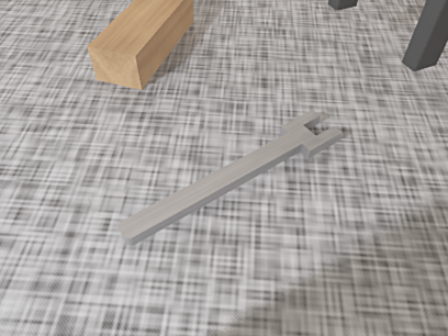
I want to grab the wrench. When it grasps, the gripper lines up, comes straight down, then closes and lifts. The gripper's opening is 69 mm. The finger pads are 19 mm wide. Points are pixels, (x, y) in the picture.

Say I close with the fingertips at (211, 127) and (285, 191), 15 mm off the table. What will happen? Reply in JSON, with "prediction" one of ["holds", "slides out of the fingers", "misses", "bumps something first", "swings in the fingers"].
{"prediction": "misses"}
